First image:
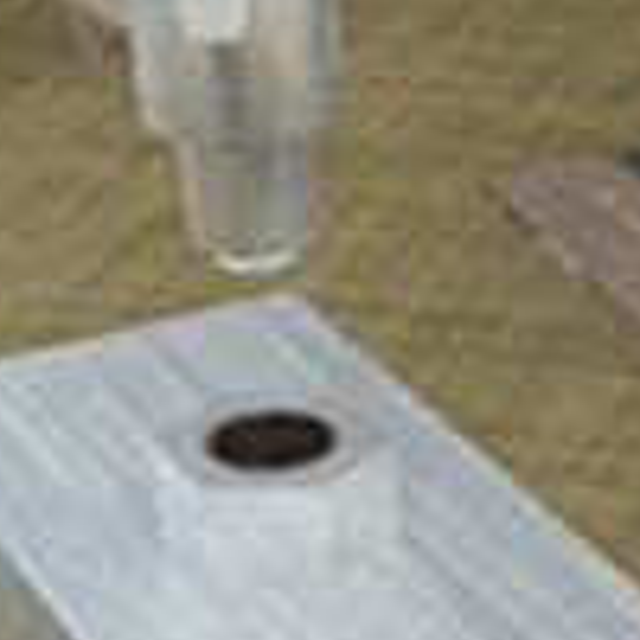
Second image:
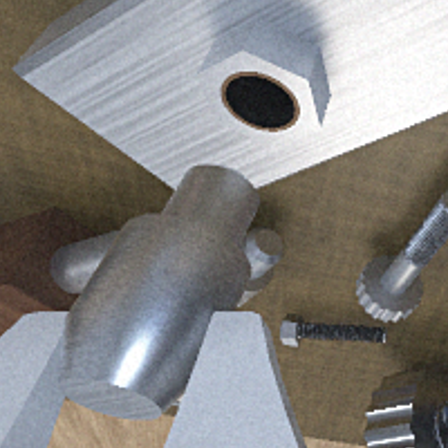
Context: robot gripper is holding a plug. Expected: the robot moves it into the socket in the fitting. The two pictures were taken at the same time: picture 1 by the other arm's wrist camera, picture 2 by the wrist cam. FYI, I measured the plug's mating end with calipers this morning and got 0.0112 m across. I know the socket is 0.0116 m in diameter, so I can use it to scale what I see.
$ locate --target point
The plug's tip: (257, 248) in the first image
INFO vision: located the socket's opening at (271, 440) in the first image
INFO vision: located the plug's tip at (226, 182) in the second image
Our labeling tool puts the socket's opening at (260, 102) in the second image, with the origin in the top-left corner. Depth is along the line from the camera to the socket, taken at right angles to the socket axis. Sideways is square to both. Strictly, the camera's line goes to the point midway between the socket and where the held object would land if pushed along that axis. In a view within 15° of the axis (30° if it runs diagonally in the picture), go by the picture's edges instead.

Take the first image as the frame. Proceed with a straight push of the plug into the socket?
Not yet. Swing the plug's back end 3 degrees away from the camera, pivoting on its tip. Then push it straight in.
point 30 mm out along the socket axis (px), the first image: (248, 128)
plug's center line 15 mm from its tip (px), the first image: (241, 92)
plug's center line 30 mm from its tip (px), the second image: (133, 358)
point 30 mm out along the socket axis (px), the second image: (202, 241)
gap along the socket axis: 18.8 mm
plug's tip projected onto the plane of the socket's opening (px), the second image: (260, 102)
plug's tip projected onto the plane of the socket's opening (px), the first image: (271, 440)
